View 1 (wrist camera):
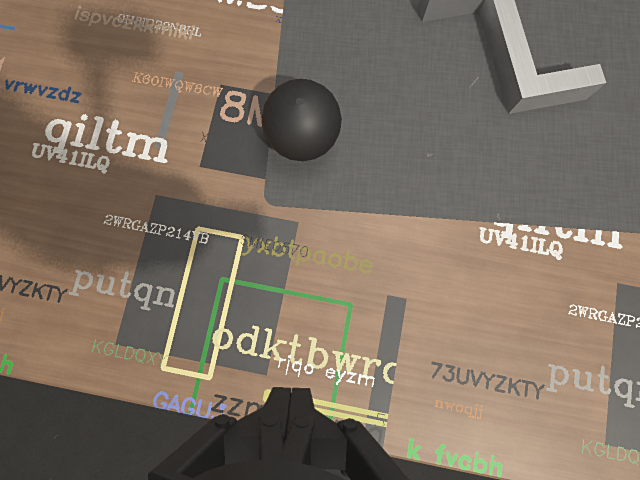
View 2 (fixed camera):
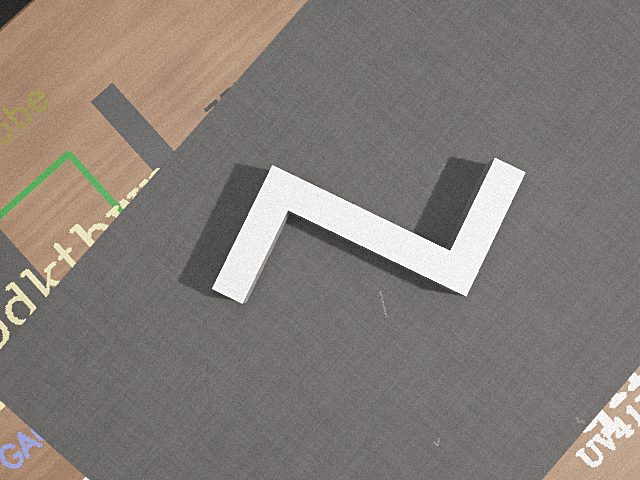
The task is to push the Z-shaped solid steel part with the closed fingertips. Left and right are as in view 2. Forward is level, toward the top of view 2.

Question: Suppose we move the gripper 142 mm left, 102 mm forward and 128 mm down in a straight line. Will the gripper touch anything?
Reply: Yes
